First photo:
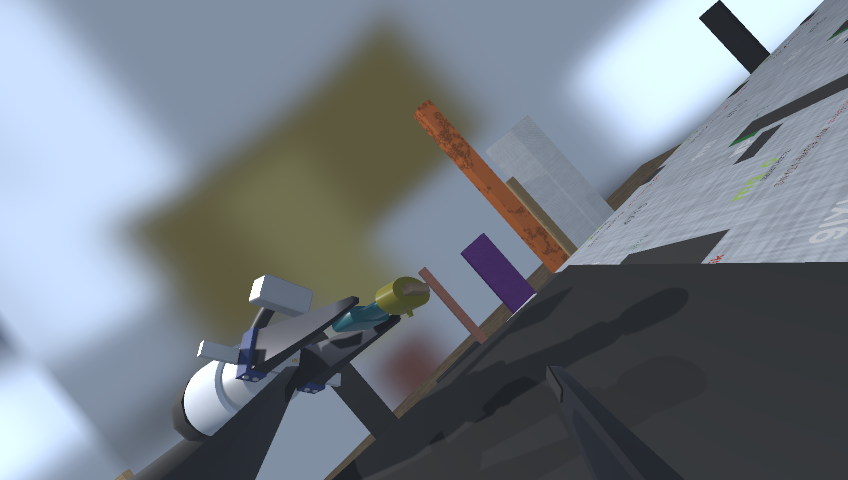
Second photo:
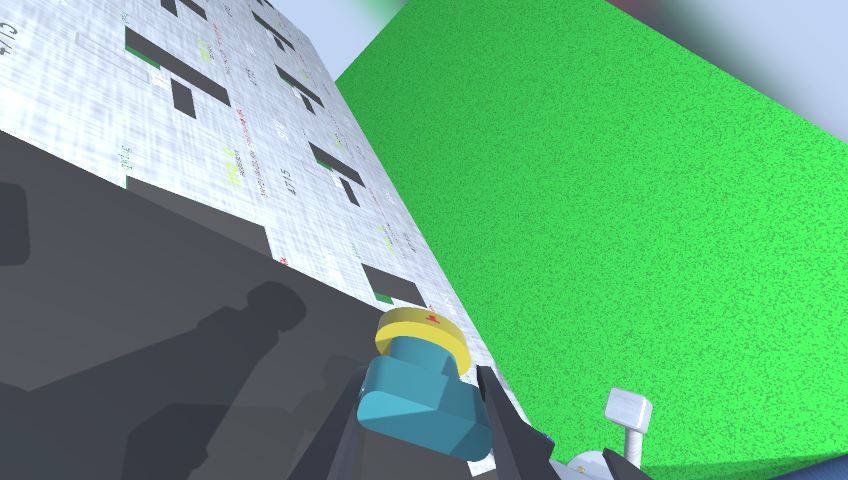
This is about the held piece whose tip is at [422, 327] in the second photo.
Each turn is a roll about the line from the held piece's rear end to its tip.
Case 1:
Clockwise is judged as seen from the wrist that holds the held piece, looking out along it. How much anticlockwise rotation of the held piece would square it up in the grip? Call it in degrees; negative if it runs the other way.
21
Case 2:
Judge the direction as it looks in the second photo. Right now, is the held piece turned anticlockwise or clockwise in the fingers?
Clockwise
